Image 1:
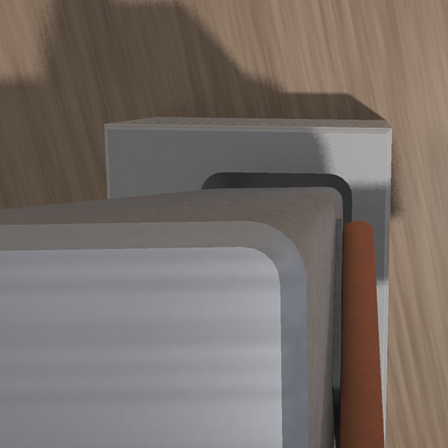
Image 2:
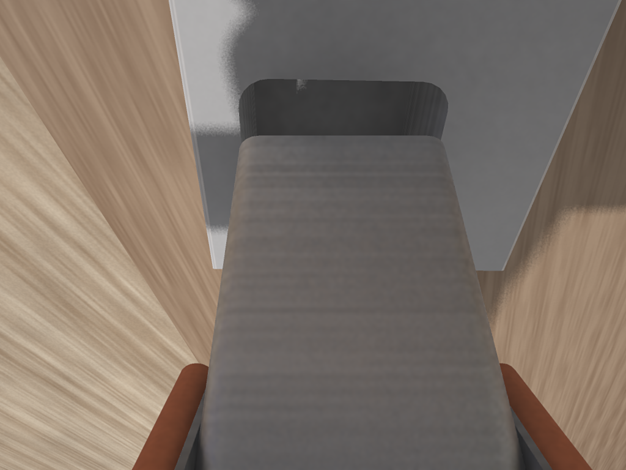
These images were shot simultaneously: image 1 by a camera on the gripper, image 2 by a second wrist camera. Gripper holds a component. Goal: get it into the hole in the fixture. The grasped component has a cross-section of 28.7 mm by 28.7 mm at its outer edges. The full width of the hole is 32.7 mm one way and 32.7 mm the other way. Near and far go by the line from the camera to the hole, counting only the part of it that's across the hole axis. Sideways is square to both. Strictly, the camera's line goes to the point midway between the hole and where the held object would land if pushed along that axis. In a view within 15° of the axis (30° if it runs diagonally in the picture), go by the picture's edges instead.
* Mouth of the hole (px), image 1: (276, 247)
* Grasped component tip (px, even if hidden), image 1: (273, 258)
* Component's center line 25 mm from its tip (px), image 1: (251, 280)
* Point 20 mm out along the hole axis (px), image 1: (260, 276)
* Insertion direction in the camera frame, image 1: [0.01, -0.13, 0.99]
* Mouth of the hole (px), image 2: (339, 170)
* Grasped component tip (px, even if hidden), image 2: (338, 201)
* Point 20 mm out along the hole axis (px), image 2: (347, 253)
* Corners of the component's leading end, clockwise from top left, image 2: (247, 136), (437, 136), (408, 250), (262, 250)
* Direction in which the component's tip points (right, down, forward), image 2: [0.00, -0.78, 0.62]
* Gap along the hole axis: 8.3 mm
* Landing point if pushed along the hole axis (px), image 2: (335, 170)
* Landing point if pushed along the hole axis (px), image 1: (279, 247)

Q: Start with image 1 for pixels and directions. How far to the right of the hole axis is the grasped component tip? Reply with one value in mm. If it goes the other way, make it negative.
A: 0.5

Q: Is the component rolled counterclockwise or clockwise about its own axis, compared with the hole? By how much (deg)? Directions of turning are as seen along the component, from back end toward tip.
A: 2° counterclockwise

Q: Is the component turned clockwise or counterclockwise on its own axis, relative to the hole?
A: Counterclockwise

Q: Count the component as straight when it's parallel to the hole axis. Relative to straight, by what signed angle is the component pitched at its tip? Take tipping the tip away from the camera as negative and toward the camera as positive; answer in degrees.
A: -8°

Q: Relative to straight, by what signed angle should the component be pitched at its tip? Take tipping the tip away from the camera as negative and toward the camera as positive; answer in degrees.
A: +8°
